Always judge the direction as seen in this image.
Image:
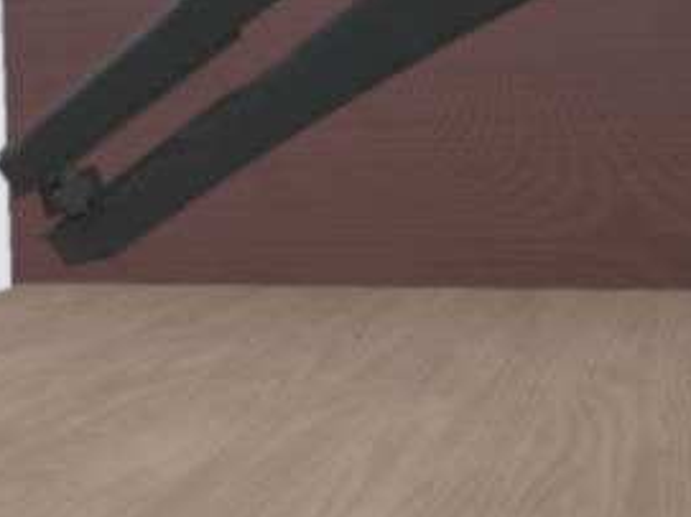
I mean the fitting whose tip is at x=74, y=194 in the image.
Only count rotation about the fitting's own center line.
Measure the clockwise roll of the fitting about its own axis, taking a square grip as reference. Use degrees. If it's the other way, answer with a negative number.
17
